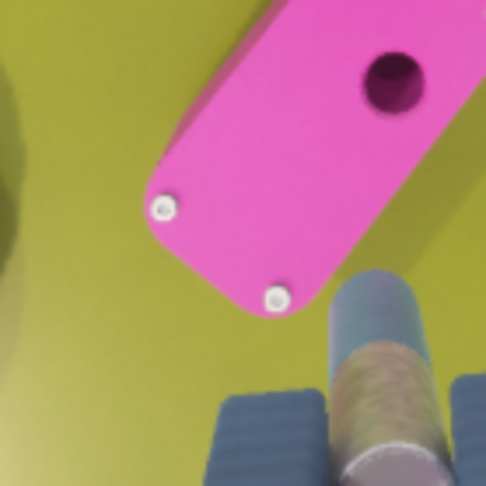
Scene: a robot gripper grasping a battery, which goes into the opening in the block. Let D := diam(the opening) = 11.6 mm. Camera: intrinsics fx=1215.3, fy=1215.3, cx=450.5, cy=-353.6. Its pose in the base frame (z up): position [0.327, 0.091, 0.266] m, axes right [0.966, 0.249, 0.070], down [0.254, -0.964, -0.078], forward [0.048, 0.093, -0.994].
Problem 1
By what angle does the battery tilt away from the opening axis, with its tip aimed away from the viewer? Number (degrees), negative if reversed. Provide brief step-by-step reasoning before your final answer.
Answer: If it were straight, the battery would be seen about 24° from end-on
It's seen about 18° from end-on
Its back end leans 24 - 18 = 6° toward the viewer, so its tip points away from the viewer
=> 6
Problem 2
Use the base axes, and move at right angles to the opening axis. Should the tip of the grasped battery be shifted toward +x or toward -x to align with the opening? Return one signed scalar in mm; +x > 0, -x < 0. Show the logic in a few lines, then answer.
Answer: Move to the right ≈ 4.7 mm, along [0.95, 0.30, 0.00]
Move away from the viewer ≈ -1.0 mm, along [0.30, -0.95, 0.00]
x: 4.7 × 0.95 + -1.0 × 0.3 = 4.2 mm
=> 4.2
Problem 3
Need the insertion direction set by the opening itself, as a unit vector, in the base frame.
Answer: [0.00, 0.00, -1.00]
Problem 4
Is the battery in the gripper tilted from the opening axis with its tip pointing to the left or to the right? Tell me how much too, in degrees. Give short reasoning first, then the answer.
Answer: Tip at (374, 318)
30 mm back along its center line: (386, 437)
If it were straight, that would be at (376, 476)
The difference has a component of 11.9 px to the right
At about 11.21 px/mm, that's 11.9 / 11.21 = 1.1 mm
Its back end leans asin(1.1 / 30) = 2° that way, so its tip points to the left
=> left, 2°
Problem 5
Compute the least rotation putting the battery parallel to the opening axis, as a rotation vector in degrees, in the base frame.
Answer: [6, 0, 0]
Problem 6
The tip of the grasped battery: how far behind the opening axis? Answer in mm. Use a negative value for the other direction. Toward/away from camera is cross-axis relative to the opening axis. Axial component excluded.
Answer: 1.0
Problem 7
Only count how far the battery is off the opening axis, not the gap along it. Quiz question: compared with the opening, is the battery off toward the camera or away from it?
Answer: Away from it
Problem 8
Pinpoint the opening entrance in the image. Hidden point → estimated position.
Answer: (395, 84)
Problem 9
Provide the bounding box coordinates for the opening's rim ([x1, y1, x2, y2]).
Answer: [364, 52, 425, 116]
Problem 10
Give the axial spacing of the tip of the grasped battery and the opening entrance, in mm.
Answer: 90.1 mm
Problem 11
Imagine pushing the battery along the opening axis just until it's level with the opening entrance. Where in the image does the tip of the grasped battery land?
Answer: (370, 91)
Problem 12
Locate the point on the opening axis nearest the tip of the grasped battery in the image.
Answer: (414, 305)
